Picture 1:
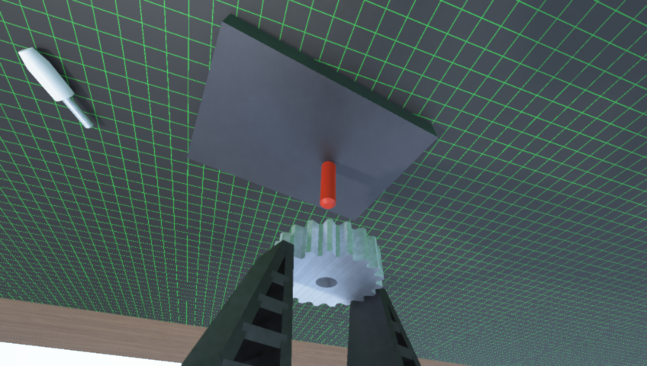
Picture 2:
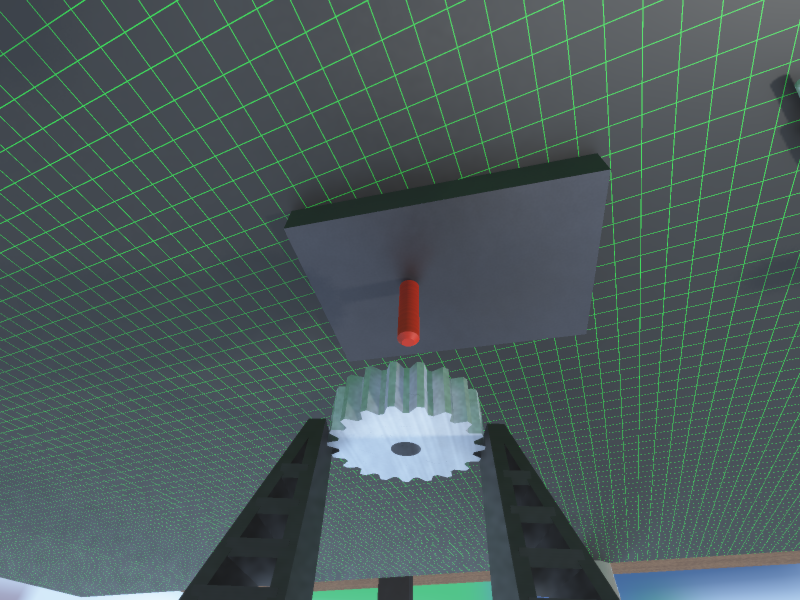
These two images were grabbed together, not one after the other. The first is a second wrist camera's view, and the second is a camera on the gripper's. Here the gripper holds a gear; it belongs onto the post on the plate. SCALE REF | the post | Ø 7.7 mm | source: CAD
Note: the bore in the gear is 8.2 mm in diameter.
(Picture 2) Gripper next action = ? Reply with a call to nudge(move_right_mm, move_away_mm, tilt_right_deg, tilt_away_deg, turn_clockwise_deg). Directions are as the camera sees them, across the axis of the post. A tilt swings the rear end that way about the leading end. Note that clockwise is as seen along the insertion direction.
nudge(0.0, 0.1, 0, 0, 0)
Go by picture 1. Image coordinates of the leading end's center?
x=326, y=251
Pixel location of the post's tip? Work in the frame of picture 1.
x=327, y=206
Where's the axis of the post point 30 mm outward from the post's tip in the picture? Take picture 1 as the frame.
x=326, y=262
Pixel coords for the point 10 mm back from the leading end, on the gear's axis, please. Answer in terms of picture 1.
x=326, y=274
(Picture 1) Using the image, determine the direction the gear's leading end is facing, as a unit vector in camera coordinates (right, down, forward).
[0.03, -0.68, 0.73]
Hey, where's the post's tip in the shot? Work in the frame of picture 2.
x=408, y=342
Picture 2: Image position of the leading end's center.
x=406, y=406
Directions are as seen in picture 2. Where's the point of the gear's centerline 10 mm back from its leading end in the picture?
x=406, y=437
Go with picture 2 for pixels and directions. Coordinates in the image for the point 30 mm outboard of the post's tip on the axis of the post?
x=406, y=421
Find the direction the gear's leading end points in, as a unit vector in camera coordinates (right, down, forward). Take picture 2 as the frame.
[0.03, -0.68, 0.73]
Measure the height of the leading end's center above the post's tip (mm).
25.0 mm
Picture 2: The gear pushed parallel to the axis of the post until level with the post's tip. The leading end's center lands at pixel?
x=408, y=342
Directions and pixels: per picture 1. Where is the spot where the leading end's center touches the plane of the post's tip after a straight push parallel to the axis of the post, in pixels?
x=327, y=206
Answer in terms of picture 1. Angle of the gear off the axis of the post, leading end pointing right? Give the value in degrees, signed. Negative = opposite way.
0
